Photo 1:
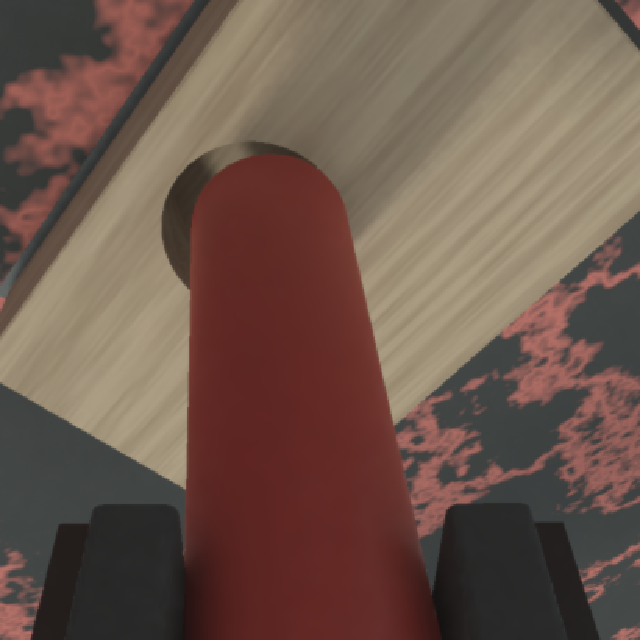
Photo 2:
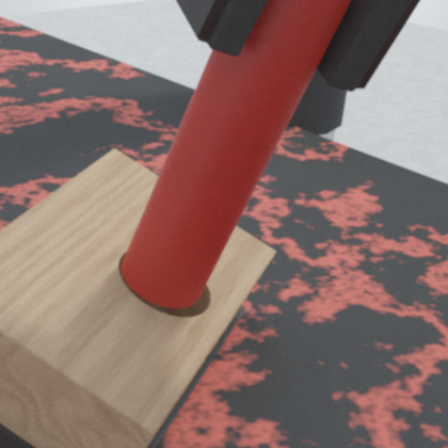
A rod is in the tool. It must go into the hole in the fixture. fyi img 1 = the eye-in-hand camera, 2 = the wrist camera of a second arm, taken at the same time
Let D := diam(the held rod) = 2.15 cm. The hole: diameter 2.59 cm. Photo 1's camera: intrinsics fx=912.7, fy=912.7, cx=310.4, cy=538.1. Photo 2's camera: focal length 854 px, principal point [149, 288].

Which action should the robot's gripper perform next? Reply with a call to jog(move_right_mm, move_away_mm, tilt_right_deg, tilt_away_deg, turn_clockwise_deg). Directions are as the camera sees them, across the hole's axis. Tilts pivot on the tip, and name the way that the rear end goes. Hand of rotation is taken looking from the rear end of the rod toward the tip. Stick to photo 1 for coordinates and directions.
jog(-2.2, 1.4, -3, -1, 0)
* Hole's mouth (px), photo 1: [254, 235]
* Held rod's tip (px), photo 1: [270, 231]
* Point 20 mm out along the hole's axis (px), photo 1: [251, 311]
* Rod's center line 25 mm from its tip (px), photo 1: [280, 334]
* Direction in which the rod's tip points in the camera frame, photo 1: [-0.08, -0.72, 0.69]
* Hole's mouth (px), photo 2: [165, 281]
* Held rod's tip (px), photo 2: [161, 279]
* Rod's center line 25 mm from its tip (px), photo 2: [198, 199]
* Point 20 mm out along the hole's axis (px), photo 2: [198, 221]
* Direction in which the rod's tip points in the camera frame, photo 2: [-0.34, 0.74, 0.58]
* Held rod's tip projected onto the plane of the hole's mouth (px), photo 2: [158, 283]
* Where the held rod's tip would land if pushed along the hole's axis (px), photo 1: [270, 226]
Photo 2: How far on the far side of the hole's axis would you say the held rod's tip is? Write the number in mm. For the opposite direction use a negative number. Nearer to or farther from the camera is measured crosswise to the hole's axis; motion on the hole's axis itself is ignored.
-2
